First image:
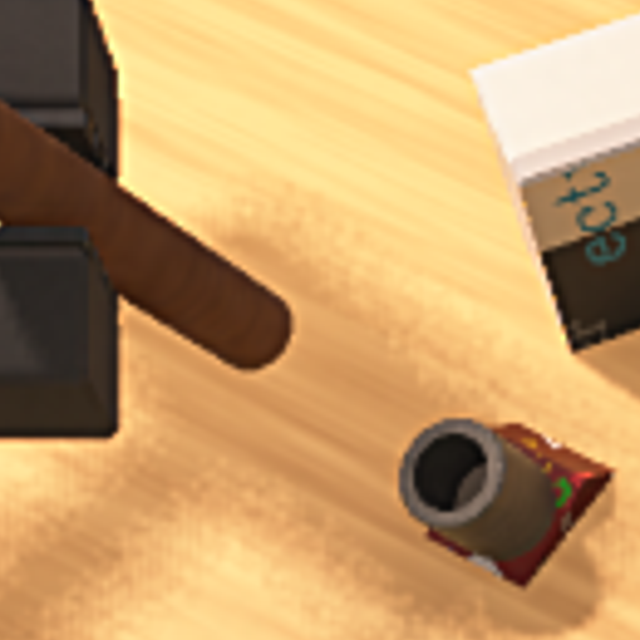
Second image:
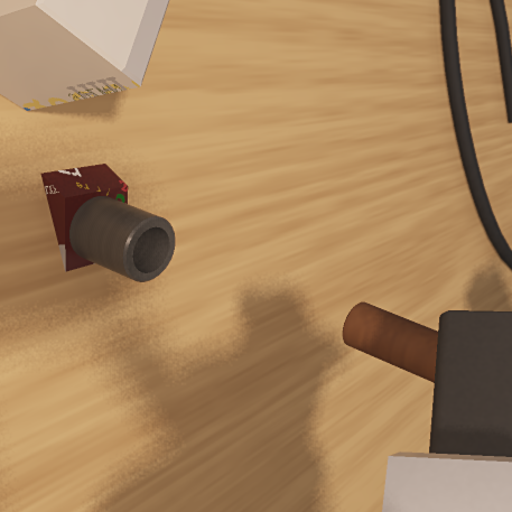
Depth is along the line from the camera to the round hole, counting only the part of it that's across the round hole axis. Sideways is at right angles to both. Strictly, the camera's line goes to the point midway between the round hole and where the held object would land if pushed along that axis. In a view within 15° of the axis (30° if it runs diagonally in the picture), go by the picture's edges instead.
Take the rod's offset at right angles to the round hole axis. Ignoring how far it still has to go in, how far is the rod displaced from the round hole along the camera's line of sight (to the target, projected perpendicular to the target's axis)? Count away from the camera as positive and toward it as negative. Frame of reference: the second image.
+1.0 mm
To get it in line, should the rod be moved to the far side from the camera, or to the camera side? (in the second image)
To the camera side, 1.0 mm.
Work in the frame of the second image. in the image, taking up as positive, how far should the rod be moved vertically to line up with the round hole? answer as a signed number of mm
-1.6 mm
